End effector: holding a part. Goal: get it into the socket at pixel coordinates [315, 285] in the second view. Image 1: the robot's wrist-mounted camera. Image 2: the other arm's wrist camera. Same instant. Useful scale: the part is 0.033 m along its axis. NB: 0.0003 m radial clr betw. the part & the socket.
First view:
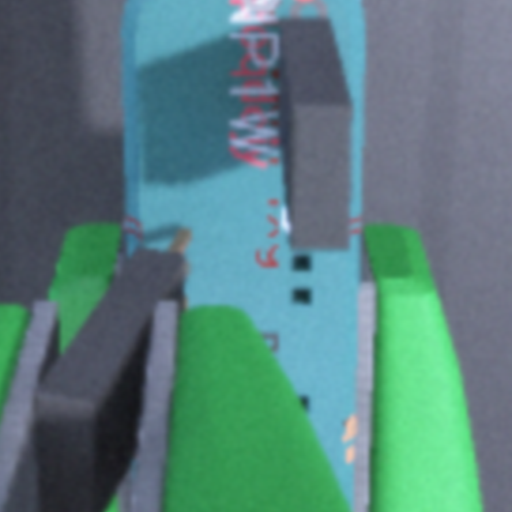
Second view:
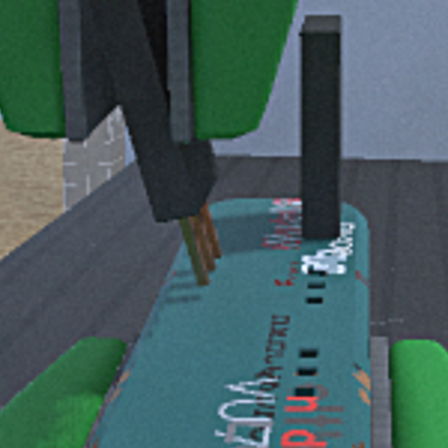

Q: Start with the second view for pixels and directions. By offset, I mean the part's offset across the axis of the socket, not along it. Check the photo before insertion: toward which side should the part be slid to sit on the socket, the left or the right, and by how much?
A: The right, 11 mm
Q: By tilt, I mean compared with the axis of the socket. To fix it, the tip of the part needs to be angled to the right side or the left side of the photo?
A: It needs to be angled to the left side.
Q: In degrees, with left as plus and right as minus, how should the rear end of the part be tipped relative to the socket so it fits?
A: -14°
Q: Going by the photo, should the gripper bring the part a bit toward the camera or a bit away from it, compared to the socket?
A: A bit toward the camera, 1 mm.
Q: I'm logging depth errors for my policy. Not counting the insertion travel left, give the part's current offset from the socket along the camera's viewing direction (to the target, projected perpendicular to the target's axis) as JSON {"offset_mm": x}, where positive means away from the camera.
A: {"offset_mm": 1}
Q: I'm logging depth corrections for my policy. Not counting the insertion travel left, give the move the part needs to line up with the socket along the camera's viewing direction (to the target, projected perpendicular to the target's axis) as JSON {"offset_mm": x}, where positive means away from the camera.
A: {"offset_mm": -1}
